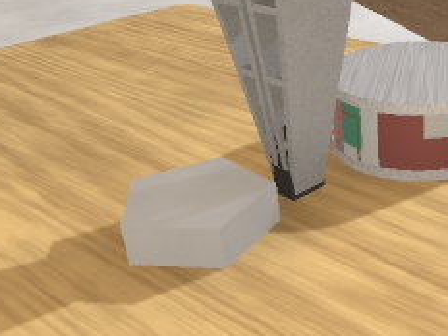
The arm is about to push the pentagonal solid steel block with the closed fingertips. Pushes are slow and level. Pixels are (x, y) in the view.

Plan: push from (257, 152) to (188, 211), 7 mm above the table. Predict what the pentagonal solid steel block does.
It slides, and turns counterclockwise by about 10° (seen from above).
